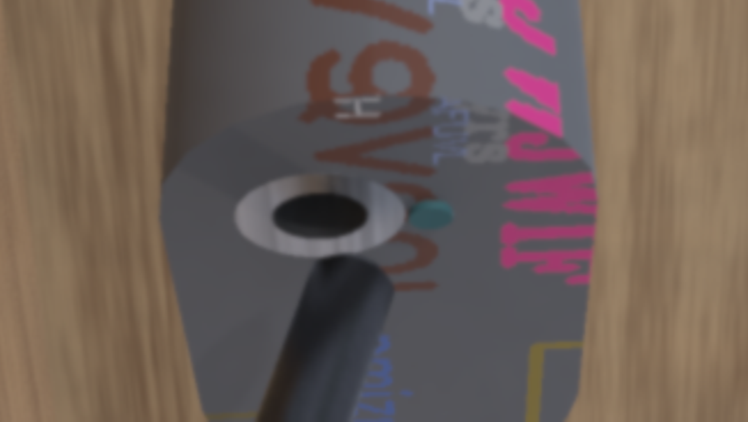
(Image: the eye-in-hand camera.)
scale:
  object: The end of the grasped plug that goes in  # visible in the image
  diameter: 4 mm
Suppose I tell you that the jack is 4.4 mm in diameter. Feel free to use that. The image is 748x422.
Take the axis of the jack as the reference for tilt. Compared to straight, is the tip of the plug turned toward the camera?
No
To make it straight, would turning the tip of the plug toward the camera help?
Yes
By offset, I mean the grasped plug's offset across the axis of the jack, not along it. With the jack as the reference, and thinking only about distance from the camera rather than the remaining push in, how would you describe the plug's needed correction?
Closer to the camera
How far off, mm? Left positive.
-2 mm
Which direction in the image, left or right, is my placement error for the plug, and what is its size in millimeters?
Right, 2 mm
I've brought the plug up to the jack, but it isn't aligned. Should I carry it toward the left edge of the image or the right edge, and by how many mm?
The left edge, 2 mm
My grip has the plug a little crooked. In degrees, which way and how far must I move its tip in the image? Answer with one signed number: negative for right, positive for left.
17°
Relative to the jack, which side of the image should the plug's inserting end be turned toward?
Left
